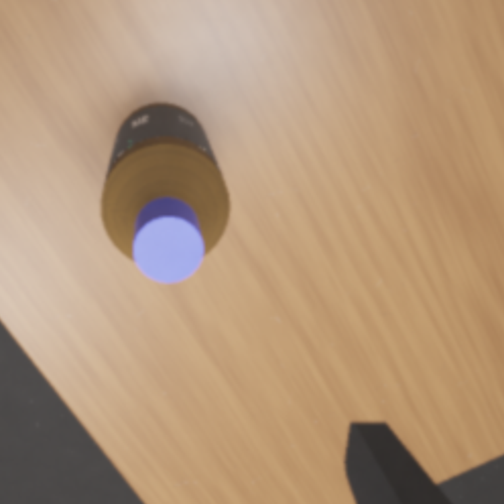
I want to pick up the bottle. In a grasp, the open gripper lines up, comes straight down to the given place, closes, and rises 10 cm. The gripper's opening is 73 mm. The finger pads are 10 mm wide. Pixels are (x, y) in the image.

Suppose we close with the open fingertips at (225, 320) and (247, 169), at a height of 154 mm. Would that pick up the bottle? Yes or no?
No
